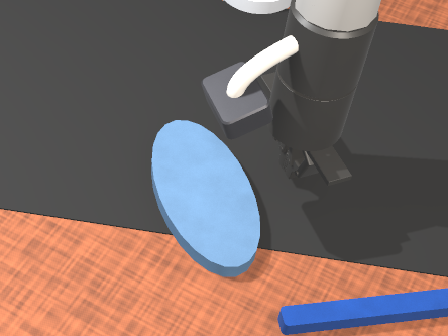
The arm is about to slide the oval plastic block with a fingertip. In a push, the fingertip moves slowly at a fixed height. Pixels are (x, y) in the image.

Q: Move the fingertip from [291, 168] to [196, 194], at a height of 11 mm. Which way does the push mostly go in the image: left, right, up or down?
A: left

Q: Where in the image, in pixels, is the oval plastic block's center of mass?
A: [203, 193]

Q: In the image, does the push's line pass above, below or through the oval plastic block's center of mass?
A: Through it

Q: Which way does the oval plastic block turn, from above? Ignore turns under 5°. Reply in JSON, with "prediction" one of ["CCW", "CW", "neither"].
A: {"prediction": "neither"}
